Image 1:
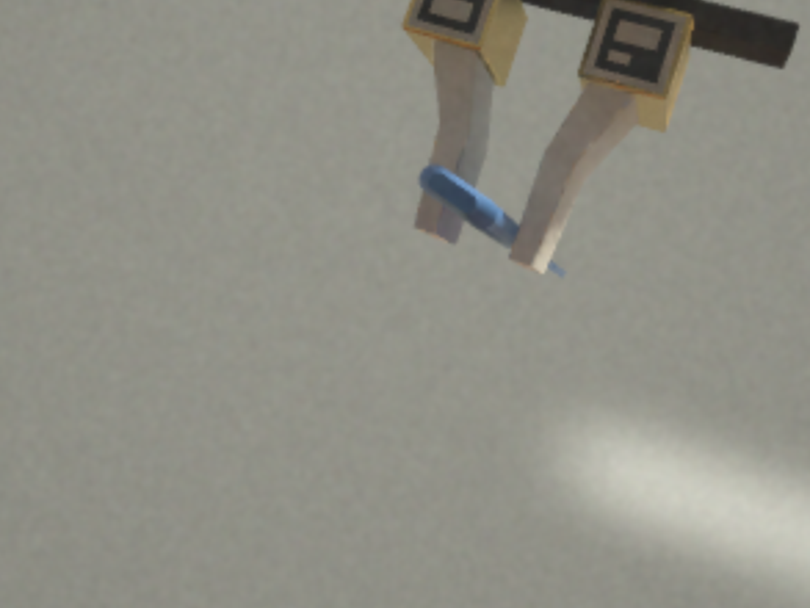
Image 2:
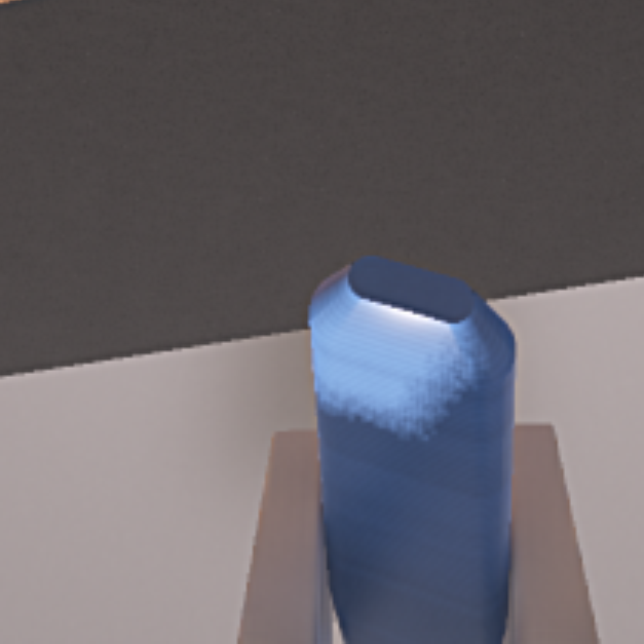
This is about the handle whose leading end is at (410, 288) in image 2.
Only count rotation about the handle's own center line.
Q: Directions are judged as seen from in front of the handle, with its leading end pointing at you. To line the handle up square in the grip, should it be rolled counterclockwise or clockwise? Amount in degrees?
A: 17 degrees counterclockwise

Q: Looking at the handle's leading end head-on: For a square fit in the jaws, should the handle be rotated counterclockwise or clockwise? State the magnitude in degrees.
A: 17 degrees counterclockwise

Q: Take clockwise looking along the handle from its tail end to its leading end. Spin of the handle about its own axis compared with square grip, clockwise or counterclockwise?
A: Counterclockwise

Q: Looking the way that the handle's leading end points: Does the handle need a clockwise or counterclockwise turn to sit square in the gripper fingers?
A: Clockwise
